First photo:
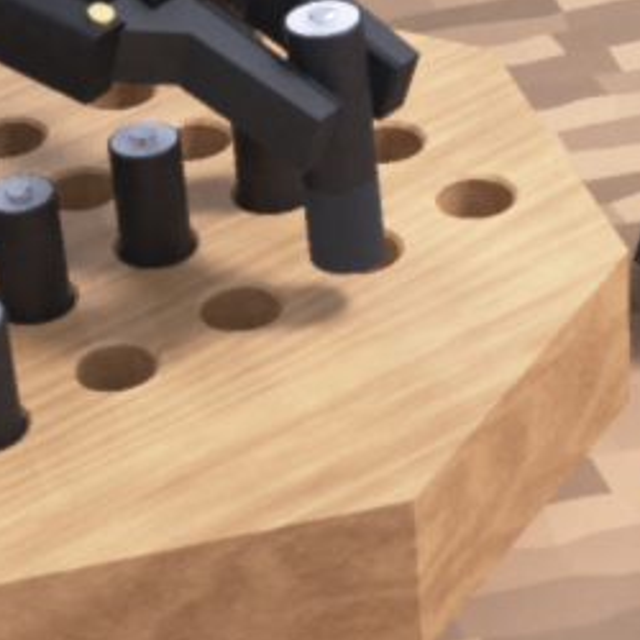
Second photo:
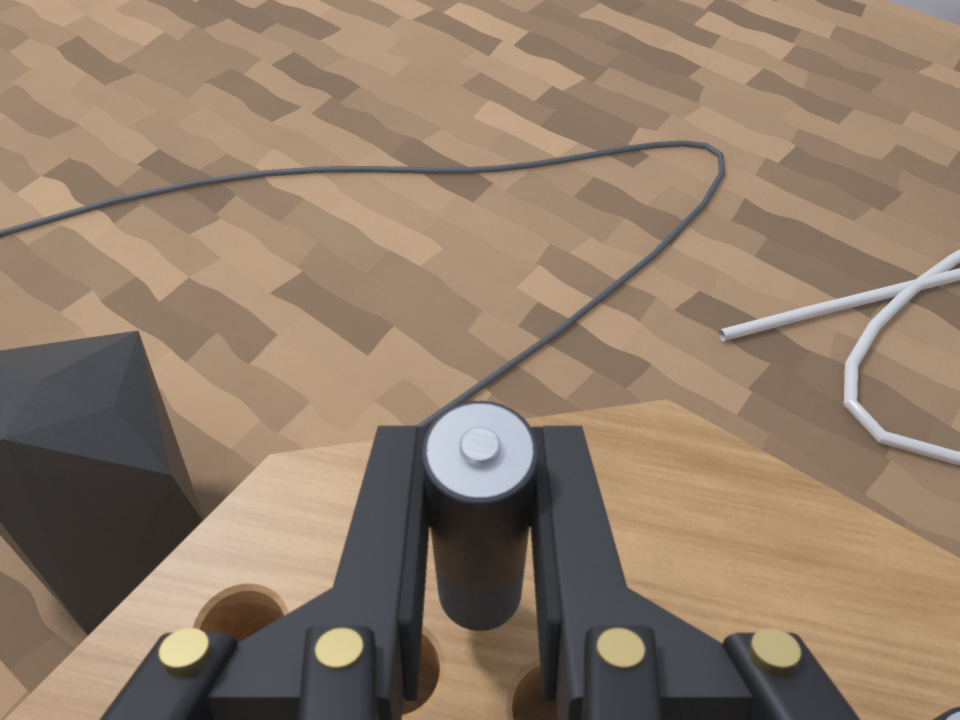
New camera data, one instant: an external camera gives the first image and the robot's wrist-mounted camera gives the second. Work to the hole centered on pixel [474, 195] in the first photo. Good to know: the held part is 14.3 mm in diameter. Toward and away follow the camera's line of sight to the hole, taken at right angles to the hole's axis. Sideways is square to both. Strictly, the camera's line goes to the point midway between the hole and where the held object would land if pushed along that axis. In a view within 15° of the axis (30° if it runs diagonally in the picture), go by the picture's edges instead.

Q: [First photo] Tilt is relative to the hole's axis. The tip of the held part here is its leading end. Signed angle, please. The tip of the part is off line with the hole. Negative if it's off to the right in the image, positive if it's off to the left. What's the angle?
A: -1.6°

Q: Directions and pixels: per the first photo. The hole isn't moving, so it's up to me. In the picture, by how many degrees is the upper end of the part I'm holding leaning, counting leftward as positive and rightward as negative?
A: 1.6°

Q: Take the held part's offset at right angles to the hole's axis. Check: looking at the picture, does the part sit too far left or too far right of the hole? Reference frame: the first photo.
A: Too far left

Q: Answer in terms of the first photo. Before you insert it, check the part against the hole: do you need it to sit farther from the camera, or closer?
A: Farther

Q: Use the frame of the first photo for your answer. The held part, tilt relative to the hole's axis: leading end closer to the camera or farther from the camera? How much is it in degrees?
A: closer, 1.4 degrees
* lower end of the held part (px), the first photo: (348, 255)
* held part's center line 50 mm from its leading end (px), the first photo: (322, 17)
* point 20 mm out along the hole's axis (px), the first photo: (470, 108)
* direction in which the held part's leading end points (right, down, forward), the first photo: [0.15, 0.85, 0.51]
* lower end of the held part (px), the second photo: (480, 589)
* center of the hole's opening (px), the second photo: (240, 630)
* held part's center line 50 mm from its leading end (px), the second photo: (479, 448)
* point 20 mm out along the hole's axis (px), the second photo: (212, 587)
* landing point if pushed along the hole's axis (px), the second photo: (480, 611)
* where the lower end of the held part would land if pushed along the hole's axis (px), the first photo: (351, 301)

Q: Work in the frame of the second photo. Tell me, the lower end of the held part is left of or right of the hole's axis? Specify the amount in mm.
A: right, 40.7 mm

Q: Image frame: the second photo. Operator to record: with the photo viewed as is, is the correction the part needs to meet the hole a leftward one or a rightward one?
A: Leftward
